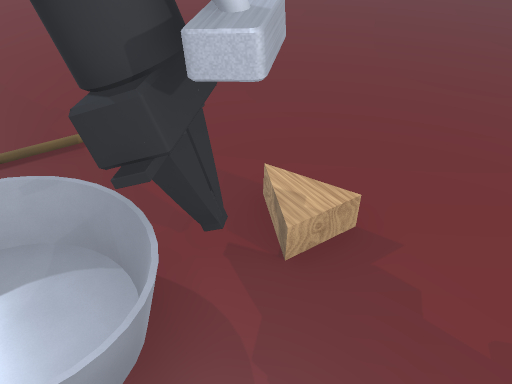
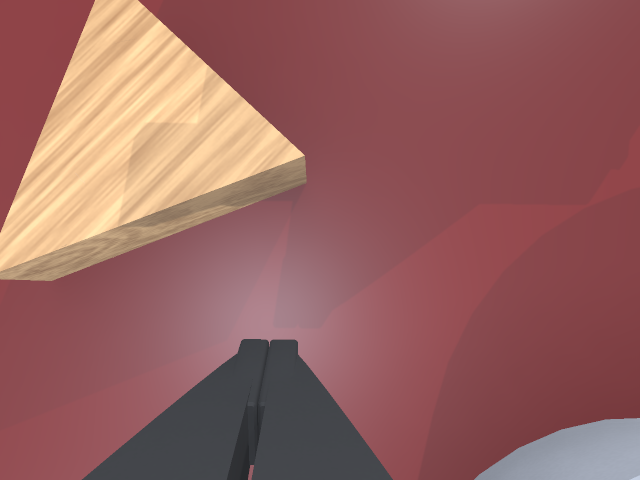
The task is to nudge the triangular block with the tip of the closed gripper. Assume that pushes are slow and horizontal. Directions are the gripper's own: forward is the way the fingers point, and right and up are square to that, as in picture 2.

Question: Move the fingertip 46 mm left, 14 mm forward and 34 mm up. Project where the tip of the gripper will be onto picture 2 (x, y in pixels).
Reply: (83, 208)

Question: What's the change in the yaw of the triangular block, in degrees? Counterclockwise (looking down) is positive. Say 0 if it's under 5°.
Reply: -30

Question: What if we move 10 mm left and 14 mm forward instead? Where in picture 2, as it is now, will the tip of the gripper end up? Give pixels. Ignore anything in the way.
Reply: (238, 335)

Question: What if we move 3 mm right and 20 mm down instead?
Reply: (283, 436)

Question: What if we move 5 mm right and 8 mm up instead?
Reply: (289, 334)
